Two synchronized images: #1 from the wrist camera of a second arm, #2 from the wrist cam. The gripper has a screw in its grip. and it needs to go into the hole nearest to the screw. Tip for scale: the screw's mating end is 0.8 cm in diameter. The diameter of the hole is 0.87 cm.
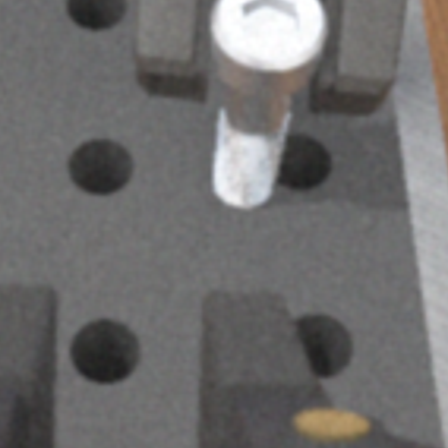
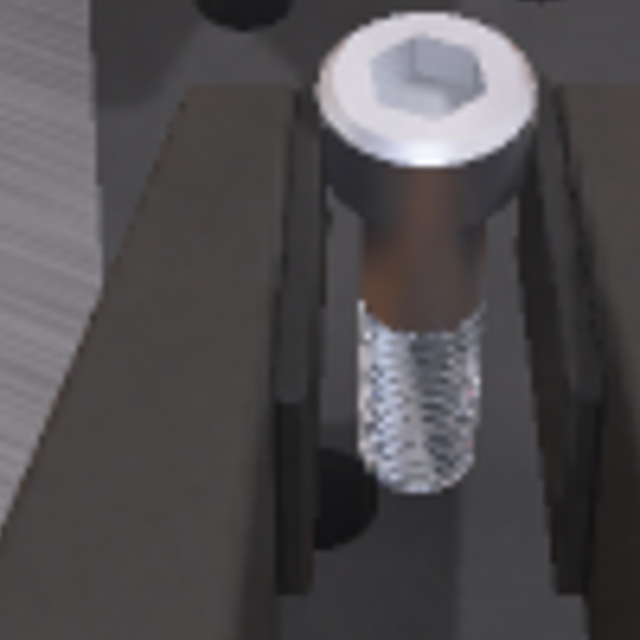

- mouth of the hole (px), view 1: (299, 161)
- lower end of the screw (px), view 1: (243, 181)
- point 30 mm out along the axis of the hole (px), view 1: (327, 27)
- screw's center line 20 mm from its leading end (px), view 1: (256, 100)
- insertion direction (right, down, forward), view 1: [-0.01, 0.50, 0.87]
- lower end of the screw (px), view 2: (417, 450)
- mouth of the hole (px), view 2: (316, 498)
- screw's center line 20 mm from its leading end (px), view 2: (422, 268)
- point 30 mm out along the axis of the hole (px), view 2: (306, 217)
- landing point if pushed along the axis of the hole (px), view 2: (417, 452)
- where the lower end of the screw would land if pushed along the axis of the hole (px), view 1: (243, 182)
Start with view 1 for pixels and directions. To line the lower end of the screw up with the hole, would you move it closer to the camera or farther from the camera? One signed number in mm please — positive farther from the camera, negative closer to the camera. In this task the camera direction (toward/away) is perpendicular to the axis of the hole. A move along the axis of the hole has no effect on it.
4.5
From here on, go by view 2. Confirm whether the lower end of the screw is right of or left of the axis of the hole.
right
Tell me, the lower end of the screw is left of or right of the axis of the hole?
right
